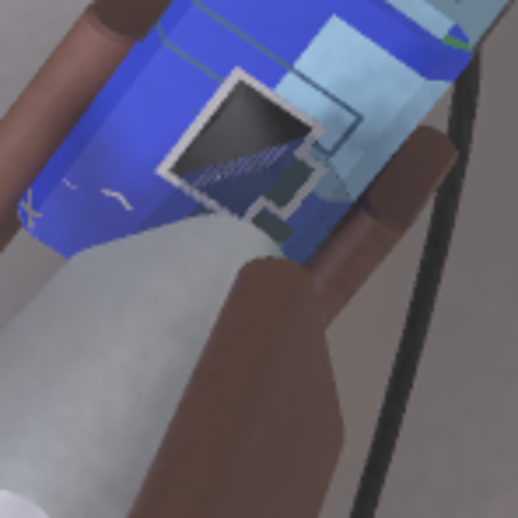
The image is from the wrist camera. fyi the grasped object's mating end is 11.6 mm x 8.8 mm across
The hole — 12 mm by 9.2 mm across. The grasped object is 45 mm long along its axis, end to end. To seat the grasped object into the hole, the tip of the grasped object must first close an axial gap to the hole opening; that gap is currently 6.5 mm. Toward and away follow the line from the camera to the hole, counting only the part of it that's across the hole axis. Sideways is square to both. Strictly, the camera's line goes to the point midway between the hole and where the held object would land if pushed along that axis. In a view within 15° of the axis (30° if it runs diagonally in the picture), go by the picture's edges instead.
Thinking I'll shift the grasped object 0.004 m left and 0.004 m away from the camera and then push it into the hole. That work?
No. Roll the grasped object 30 deg counterclockwise, as seen from its rear end. Then make that move, and push it straight in.

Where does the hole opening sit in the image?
(240, 149)

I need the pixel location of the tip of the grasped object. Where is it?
(273, 186)

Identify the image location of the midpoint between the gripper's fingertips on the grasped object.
(114, 358)

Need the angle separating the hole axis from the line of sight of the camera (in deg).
39 deg

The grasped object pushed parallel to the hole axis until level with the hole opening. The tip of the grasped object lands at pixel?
(306, 146)
